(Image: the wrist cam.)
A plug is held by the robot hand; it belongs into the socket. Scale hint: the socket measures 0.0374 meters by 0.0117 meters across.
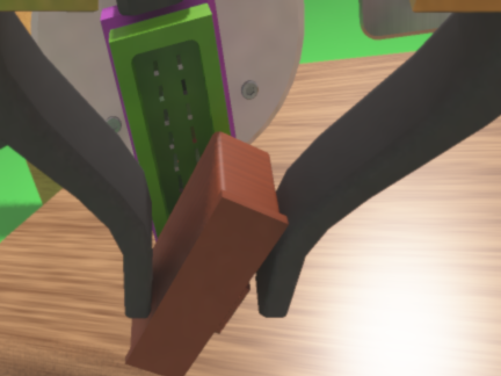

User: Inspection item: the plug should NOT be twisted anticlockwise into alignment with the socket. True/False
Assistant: False

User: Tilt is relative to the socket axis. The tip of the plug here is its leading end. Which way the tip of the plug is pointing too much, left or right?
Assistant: It points too much to the right.

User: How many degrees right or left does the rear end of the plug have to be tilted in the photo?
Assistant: 4° right.

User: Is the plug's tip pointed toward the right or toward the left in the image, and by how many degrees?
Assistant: Toward the right, 4°

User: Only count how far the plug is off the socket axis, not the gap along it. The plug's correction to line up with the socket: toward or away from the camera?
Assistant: Toward

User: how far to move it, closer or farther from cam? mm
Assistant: closer, 11.4 mm

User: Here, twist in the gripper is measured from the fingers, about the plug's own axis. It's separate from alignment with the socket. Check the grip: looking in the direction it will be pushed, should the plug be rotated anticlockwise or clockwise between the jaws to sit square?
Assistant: It should be rotated anticlockwise between the jaws.

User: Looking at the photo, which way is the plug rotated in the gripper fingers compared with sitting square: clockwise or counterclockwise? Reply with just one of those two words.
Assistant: clockwise

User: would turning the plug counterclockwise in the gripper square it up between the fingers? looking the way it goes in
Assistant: yes

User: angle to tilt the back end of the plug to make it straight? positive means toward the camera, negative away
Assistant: +9°
